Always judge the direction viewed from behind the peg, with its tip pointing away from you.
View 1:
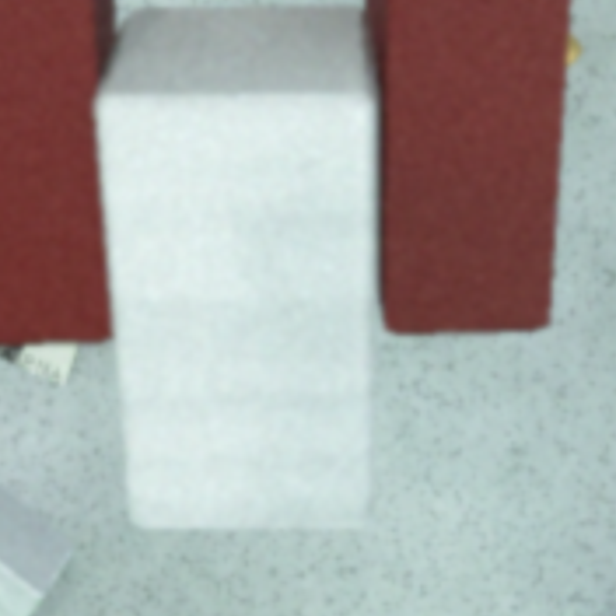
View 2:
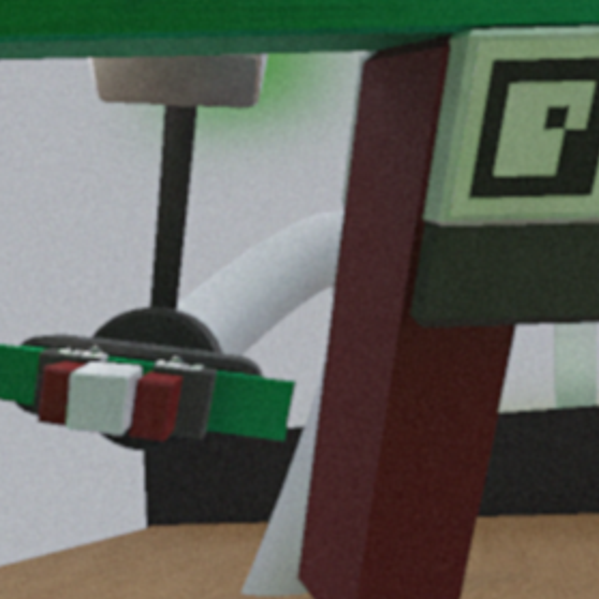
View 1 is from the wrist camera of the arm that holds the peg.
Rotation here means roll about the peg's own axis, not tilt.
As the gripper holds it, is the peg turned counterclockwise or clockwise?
clockwise

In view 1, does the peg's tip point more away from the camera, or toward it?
away
